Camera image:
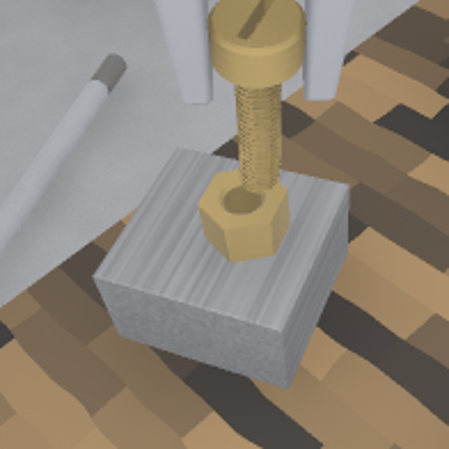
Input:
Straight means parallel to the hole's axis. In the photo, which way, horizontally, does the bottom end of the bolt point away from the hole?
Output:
Left
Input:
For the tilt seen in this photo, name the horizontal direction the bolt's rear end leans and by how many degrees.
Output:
Right, 4°
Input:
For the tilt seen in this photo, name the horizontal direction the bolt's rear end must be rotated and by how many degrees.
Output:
Left, 4°
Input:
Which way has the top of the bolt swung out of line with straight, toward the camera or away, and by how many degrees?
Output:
Toward the camera, 7°
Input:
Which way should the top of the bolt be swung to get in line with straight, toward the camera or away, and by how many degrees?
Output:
Away from the camera, 7°
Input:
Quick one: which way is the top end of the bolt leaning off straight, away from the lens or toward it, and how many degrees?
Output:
Toward the lens, 7°
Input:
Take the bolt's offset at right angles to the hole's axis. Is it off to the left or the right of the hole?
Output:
right
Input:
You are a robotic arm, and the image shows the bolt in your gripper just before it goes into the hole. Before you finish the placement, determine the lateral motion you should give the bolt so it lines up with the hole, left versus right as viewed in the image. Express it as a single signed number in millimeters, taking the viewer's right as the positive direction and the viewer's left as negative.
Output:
-4.1 mm
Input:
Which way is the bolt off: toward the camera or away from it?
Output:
Toward the camera, 1.6 mm.
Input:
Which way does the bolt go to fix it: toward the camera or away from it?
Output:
Away from the camera, 1.6 mm.
